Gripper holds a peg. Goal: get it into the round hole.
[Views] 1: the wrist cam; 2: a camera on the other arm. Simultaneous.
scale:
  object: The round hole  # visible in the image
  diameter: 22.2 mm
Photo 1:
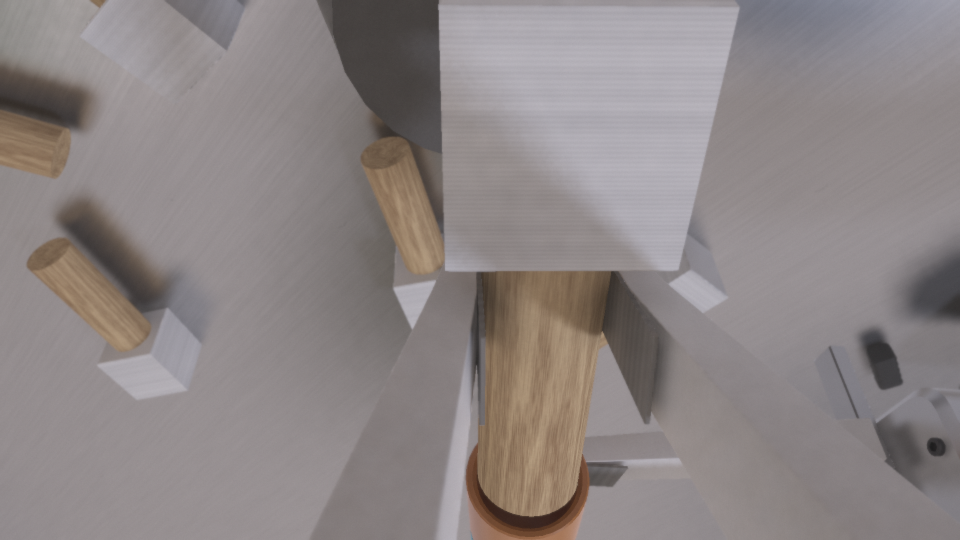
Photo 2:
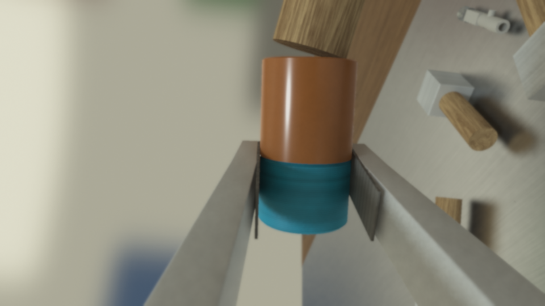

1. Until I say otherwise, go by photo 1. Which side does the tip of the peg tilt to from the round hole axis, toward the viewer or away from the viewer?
toward

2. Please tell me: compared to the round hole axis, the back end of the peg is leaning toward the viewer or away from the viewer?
away

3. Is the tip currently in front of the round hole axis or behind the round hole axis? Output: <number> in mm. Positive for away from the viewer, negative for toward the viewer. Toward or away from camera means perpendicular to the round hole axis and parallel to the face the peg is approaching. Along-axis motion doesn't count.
0
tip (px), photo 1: (527, 471)
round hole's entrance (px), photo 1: (527, 475)
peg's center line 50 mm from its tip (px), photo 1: (543, 289)
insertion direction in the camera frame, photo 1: [0.02, 0.63, 0.78]
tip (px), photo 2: (309, 50)
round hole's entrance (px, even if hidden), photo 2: (309, 60)
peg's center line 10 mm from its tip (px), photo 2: (319, 14)
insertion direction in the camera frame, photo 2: [-0.03, 0.99, 0.16]
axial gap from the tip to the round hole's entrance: 3 mm
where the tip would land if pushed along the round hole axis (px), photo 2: (308, 60)
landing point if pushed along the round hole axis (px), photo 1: (527, 476)
